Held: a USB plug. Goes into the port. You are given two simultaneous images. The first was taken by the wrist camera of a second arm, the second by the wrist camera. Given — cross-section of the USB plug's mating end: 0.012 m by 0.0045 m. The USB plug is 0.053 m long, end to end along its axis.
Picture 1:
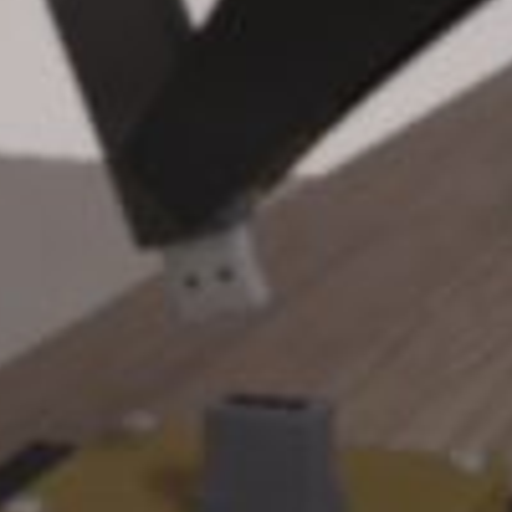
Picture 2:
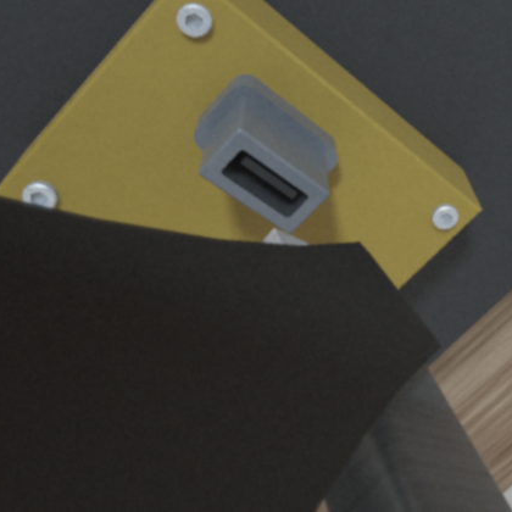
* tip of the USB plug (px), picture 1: (227, 311)
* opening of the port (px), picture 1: (267, 402)
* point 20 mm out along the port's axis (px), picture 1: (264, 266)
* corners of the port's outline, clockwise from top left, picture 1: (220, 404), (233, 393), (315, 401), (303, 412)
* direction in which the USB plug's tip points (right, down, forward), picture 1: [0.30, 0.87, 0.39]
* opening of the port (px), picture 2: (265, 185)
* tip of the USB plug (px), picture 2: (297, 254)
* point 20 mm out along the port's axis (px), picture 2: (261, 259)
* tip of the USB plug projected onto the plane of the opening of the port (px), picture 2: (296, 207)
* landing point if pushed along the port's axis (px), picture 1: (230, 398)
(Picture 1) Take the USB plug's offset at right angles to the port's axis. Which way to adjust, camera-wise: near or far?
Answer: Near.
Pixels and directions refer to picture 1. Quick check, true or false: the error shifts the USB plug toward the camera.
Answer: False
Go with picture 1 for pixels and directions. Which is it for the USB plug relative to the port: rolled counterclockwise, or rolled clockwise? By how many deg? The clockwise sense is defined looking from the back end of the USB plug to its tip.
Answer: 1° counterclockwise
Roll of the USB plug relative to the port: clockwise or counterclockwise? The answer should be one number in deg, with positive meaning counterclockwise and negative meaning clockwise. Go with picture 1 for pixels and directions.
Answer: +1
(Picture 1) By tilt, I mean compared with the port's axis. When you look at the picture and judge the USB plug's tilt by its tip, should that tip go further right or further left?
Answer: The tip should go further left.
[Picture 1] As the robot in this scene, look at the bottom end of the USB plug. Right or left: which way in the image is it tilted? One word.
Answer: right
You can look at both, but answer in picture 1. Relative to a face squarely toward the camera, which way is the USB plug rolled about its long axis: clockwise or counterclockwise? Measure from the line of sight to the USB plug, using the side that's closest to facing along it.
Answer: clockwise
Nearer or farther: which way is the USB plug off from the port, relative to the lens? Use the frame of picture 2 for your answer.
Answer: Farther
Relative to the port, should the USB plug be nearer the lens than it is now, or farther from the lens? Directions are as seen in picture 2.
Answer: Nearer
